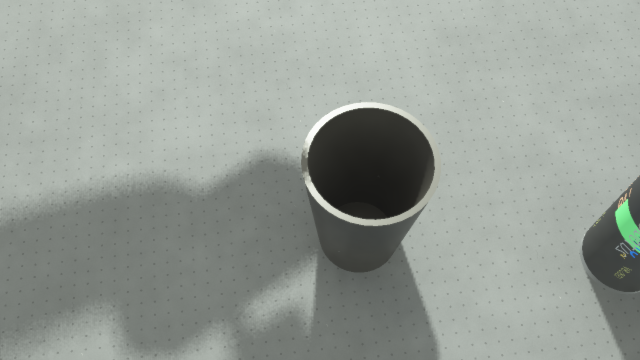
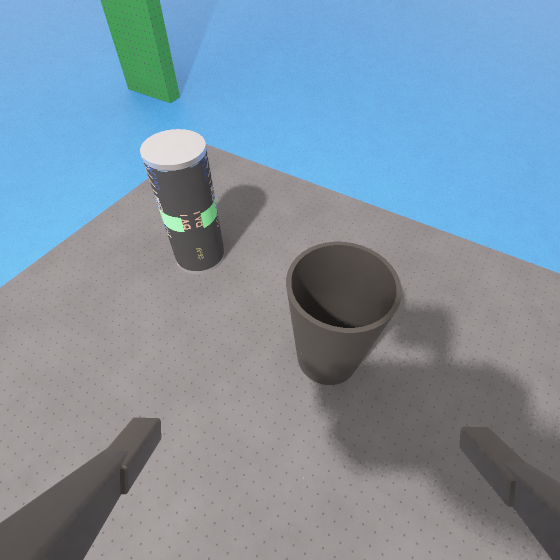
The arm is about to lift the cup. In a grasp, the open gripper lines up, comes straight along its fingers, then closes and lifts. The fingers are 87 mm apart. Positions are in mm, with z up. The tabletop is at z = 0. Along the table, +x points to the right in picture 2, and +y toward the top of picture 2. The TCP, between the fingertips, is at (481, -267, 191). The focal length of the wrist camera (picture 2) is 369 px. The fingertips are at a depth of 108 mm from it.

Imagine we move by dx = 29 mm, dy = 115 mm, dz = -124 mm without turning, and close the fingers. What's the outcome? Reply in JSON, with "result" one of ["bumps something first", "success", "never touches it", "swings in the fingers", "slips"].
{"result": "success"}

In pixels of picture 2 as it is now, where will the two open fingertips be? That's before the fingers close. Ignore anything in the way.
(272, 321) and (388, 324)

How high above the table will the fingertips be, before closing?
67 mm

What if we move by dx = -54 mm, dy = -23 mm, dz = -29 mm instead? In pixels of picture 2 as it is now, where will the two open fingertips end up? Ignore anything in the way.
(0, 530) and (274, 539)

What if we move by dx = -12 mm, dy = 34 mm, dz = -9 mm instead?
(153, 341) and (389, 347)

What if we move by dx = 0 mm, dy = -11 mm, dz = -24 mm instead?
(173, 485) and (441, 493)

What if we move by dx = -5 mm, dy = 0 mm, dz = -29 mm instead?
(166, 455) and (413, 462)
